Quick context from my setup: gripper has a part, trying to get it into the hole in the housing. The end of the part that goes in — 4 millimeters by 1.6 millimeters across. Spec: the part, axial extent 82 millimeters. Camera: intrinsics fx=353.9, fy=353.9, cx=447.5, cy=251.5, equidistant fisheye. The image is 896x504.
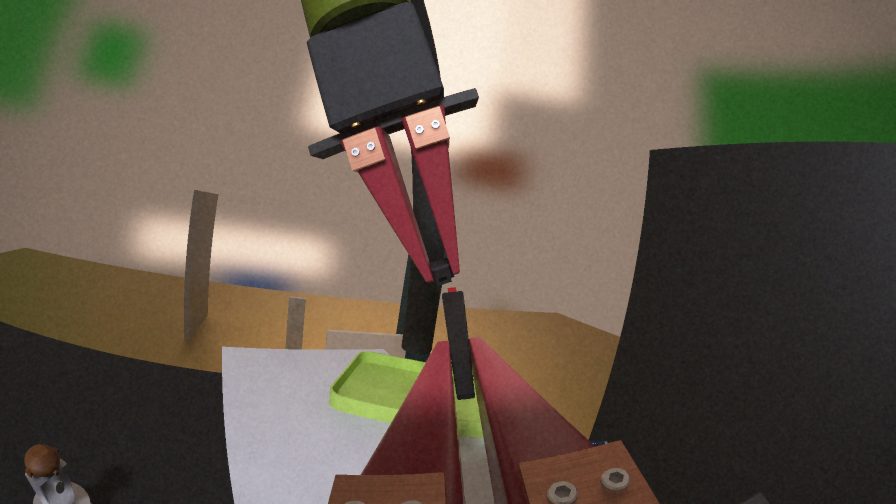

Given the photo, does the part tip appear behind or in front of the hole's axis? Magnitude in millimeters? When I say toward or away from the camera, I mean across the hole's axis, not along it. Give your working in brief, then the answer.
Tip at (451, 288), hole at (443, 279)
Gap along the axis ≈ 9.9 mm
Pushed straight in, it lands at (450, 282)
Its miss has a component of 3.6 px away from the viewer
Scale that way ≈ 1.84 px/mm
Offset = 3.6 / 1.84 = 2.0 mm
Final answer: behind, 2.0 mm
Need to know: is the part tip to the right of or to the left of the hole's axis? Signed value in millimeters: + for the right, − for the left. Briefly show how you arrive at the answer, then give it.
Tip at (451, 288), hole at (443, 279)
Gap along the axis ≈ 9.9 mm
Pushed straight in, it lands at (450, 282)
Its miss has a component of 7.4 px to the right
Scale that way ≈ 1.96 px/mm
Offset = 7.4 / 1.96 = 3.8 mm
Final answer: 3.8
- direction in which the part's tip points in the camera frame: [-0.04, -0.27, 0.96]
